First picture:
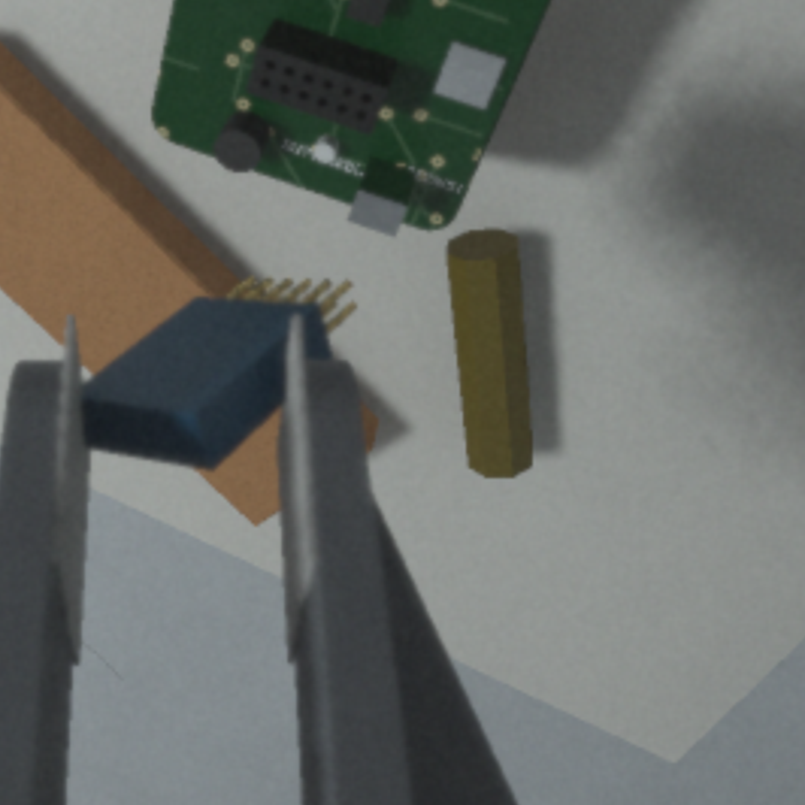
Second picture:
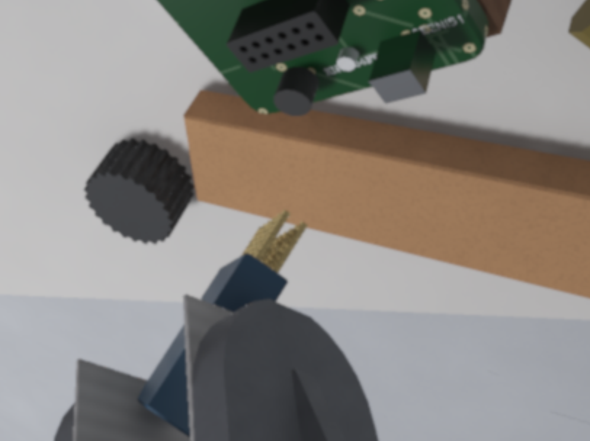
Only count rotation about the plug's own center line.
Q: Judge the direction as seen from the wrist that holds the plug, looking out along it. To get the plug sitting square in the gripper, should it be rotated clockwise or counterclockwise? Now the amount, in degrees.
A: Clockwise, 20°
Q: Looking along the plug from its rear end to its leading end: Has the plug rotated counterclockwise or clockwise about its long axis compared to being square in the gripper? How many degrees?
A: Counterclockwise, 20°
